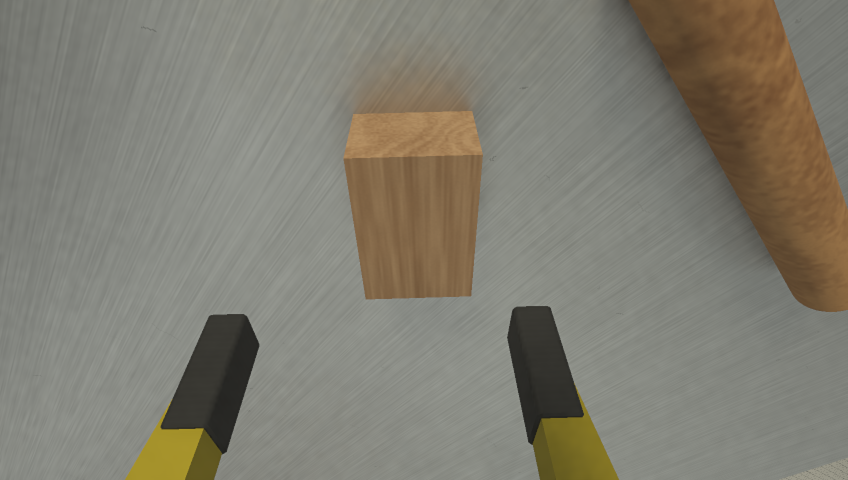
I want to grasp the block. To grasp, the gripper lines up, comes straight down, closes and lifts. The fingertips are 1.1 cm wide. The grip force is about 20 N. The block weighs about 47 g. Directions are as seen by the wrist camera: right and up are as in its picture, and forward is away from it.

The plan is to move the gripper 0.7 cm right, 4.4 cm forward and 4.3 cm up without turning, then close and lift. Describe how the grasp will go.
It's held firmly, and lifts cleanly.

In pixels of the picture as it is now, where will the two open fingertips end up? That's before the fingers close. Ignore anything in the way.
[321, 182] and [504, 178]

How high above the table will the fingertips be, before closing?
1.2 cm

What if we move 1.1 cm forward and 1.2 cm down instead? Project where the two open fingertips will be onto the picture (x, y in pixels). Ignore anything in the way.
[270, 363] and [501, 356]

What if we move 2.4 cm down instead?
[254, 423] and [509, 415]

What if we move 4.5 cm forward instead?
[303, 303] and [484, 299]

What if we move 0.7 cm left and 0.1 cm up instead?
[227, 325] and [482, 318]

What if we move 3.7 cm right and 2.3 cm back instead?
[393, 353] and [711, 344]

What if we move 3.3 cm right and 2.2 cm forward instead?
[389, 314] and [600, 309]

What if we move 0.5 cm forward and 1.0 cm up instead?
[261, 289] and [505, 283]
